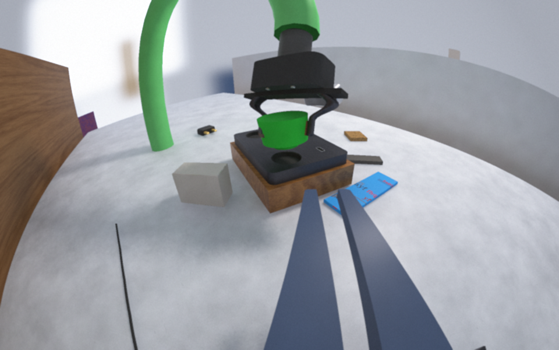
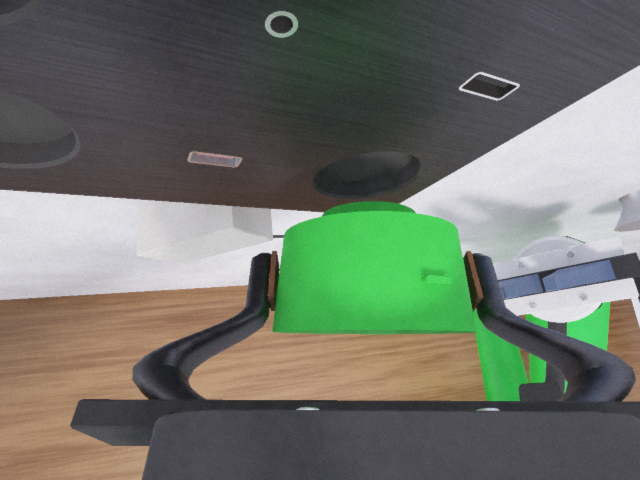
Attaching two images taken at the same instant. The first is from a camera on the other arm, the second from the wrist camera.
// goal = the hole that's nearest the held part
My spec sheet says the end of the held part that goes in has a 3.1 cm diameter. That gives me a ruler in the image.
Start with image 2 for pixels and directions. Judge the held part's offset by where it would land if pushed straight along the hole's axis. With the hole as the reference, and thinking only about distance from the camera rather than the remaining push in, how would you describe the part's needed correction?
Further from the camera
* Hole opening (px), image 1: [286, 157]
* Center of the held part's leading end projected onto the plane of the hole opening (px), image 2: [362, 175]
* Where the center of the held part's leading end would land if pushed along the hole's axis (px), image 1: [286, 156]
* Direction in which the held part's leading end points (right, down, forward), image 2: [0.00, -0.97, 0.24]
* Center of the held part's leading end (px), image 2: [368, 217]
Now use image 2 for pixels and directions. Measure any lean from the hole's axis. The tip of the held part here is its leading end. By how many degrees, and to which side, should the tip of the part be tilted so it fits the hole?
6° to the left
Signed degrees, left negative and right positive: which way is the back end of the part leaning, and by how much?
-6°
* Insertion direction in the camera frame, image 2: [-0.10, -0.96, 0.25]
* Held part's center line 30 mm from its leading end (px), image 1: [282, 120]
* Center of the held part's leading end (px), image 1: [286, 145]
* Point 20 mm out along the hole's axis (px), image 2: [375, 236]
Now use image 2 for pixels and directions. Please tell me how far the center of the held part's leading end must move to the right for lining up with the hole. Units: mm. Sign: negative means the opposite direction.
1.5
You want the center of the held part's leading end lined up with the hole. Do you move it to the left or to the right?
Right
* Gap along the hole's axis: 14.2 mm
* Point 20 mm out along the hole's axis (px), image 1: [286, 141]
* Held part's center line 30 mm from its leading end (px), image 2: [370, 313]
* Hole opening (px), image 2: [367, 178]
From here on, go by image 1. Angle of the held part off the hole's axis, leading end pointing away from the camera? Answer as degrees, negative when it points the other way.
-3
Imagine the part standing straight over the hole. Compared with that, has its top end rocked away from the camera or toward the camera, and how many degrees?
Away from the camera, 3 degrees.
